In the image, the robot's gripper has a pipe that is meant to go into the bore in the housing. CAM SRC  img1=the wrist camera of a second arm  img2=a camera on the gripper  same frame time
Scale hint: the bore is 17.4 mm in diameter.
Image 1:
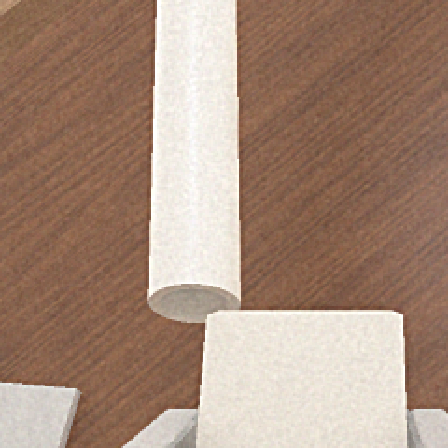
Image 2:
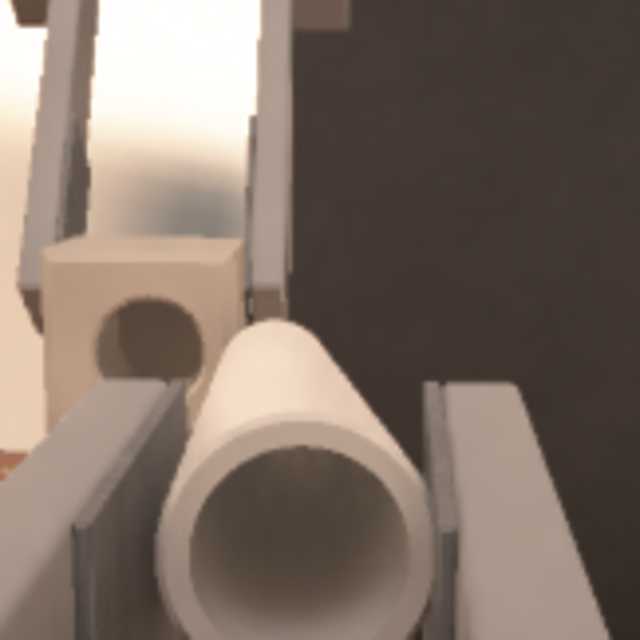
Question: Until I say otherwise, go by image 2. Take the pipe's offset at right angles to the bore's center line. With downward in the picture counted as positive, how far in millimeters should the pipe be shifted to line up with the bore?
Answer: -2.0 mm

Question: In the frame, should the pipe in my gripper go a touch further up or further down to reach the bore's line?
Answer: up

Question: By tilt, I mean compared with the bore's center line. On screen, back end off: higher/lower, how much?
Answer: Higher, 5°

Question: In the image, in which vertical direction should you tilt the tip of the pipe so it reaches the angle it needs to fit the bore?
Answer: Up

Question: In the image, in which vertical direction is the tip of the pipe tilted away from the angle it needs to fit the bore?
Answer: Down

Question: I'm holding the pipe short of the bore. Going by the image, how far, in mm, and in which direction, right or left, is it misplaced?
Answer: 20.7 mm, right

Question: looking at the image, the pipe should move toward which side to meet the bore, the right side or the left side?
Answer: the left side

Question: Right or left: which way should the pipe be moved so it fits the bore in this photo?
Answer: left

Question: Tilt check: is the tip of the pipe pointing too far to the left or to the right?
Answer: left

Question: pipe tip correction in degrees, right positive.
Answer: 3
